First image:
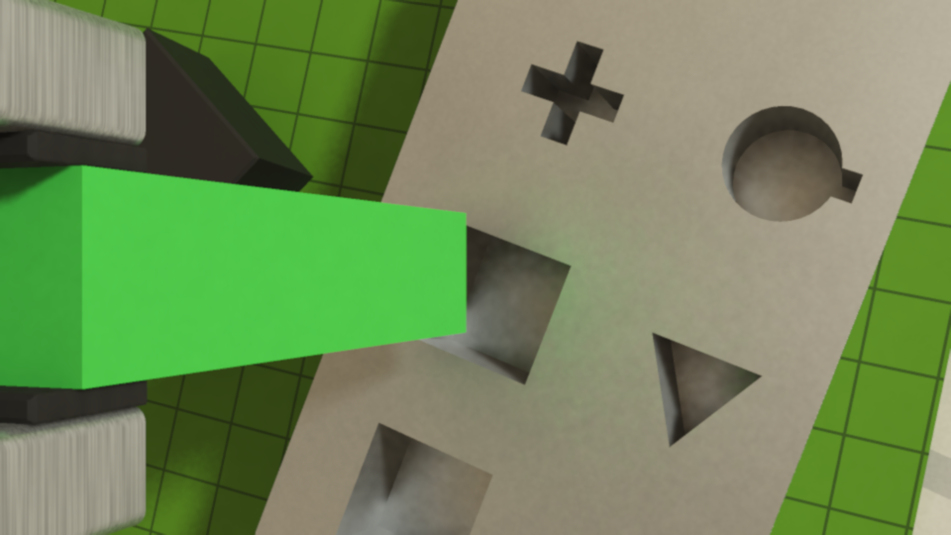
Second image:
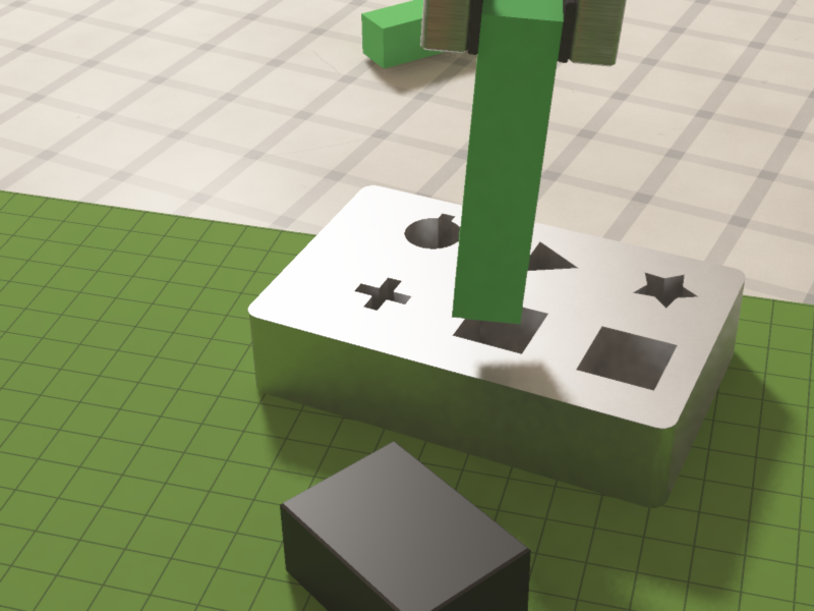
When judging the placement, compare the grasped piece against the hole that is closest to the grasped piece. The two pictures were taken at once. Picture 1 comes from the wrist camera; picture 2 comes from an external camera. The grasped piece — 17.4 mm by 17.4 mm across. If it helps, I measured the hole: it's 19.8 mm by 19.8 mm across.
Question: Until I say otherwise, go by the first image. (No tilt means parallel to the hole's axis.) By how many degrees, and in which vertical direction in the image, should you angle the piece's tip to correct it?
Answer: 5° down
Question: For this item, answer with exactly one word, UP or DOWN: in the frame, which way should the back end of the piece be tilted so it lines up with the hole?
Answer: UP
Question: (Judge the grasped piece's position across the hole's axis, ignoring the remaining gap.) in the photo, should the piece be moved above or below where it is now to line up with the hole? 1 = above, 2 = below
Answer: 2
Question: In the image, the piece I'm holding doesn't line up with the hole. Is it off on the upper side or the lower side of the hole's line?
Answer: upper
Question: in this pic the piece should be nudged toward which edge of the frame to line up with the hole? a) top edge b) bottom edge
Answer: b
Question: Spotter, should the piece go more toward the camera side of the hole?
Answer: Yes
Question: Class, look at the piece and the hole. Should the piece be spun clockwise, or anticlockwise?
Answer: clockwise
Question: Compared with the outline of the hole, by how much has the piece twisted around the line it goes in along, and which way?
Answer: Anticlockwise, 21°.
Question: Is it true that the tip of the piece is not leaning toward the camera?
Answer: No
